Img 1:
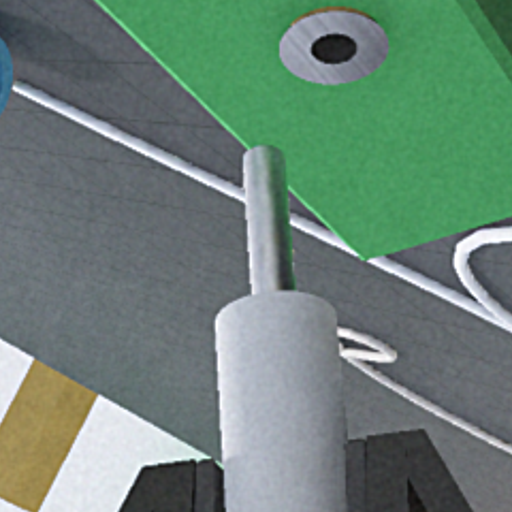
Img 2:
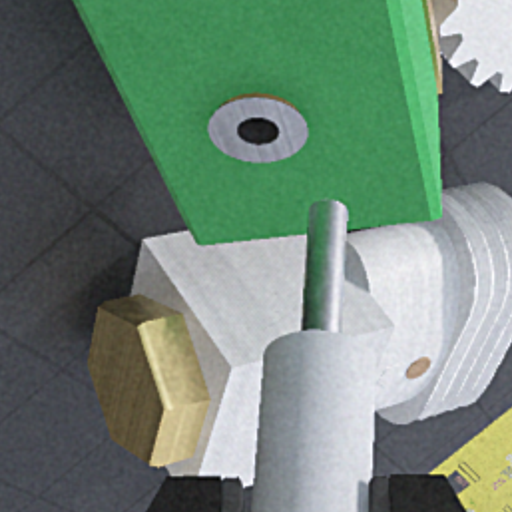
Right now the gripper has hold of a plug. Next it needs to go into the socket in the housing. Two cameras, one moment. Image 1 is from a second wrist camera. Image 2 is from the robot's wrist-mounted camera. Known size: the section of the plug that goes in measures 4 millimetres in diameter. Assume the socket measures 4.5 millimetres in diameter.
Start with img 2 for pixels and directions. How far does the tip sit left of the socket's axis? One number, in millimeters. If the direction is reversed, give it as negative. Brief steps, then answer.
Tip at (328, 207), socket at (258, 131)
Gap along the axis ≈ 9.9 mm
Pushed straight in, it lands at (328, 129)
Its miss has a component of 70.5 px right
Scale that way ≈ 9.48 px/mm
Offset = 70.5 / 9.48 = 7.4 mm
=> -7.4
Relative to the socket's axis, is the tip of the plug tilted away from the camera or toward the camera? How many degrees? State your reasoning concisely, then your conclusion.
If it were straight, the plug would be seen about 54° from end-on
It's seen about 53° from end-on
Its back end leans 54 - 53 = 1° toward the camera, so its tip points away from the camera
=> Away, 1°
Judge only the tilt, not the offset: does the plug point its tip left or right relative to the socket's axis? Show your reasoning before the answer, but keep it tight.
Tip at (328, 207)
30 mm back along its center line: (312, 472)
If it were straight, that would be at (326, 475)
The difference has a component of 13.8 px left
At about 10.87 px/mm, that's 13.8 / 10.87 = 1.3 mm
Its back end leans asin(1.3 / 30) = 2° that way, so its tip points right
=> Right
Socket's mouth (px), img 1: (334, 48)
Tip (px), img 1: (263, 152)
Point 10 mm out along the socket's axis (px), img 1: (338, 135)
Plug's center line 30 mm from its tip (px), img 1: (285, 444)
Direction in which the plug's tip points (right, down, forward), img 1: [-0.07, -0.91, 0.40]
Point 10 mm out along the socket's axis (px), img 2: (255, 209)
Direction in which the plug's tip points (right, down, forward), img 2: [0.05, -0.90, 0.44]
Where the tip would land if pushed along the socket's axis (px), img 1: (261, 68)
